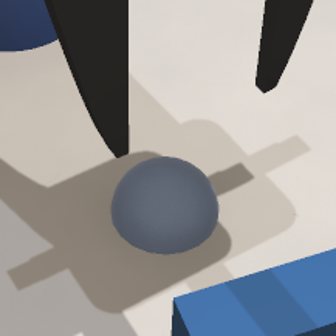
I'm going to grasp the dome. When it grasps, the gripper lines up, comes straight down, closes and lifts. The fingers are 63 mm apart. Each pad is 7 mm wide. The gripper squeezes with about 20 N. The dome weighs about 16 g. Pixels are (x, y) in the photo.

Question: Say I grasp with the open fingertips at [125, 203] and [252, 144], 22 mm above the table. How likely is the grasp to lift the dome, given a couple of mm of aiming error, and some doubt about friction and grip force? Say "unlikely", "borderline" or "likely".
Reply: unlikely
